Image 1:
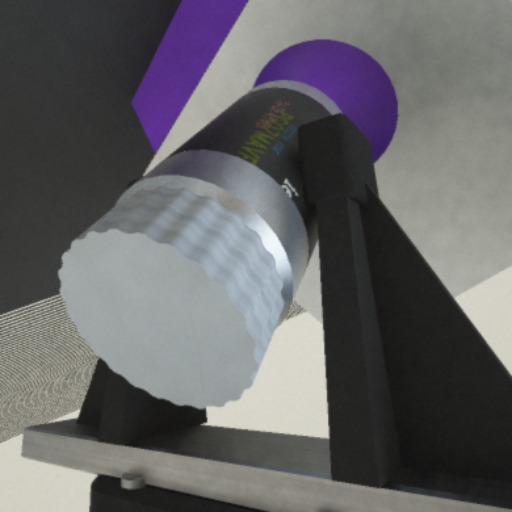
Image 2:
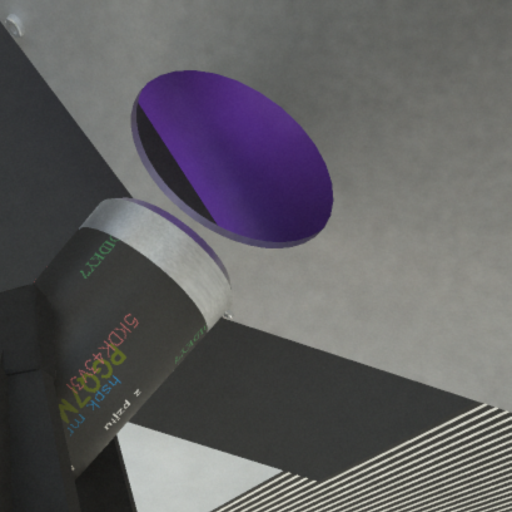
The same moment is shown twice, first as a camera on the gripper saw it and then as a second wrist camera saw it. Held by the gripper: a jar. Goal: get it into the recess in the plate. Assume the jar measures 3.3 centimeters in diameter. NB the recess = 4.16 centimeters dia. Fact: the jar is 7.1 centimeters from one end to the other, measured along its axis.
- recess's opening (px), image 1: (317, 115)
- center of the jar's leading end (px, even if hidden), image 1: (287, 140)
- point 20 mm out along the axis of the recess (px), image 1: (300, 141)
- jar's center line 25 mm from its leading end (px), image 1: (256, 182)
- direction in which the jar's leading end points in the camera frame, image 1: [0.43, -0.46, 0.78]
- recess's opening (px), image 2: (218, 172)
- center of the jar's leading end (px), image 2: (166, 251)
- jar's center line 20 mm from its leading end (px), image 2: (100, 327)
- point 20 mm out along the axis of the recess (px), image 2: (146, 255)
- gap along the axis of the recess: 15.3 mm
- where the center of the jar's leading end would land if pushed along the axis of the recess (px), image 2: (219, 190)
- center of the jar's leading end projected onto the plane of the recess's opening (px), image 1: (301, 121)

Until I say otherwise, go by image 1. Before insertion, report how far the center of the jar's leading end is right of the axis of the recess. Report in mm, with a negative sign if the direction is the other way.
-4.4

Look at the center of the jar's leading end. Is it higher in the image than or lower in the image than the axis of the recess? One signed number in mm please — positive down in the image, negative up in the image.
+2.5

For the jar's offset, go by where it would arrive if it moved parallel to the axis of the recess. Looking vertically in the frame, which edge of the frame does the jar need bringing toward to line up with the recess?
The top edge

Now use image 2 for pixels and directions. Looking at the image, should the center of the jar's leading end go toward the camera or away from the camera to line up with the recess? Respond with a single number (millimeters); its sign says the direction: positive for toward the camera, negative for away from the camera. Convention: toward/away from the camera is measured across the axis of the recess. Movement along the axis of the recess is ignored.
+4.5

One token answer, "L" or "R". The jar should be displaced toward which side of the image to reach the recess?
L

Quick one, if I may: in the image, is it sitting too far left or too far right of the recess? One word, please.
right
